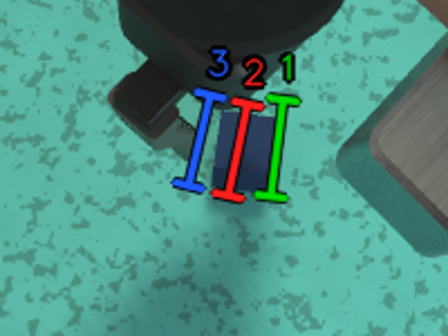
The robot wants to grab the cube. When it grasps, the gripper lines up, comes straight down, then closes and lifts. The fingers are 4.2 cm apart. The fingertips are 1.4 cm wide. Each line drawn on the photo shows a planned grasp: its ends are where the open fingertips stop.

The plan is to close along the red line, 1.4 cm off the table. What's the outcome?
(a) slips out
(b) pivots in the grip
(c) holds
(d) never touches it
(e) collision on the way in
c
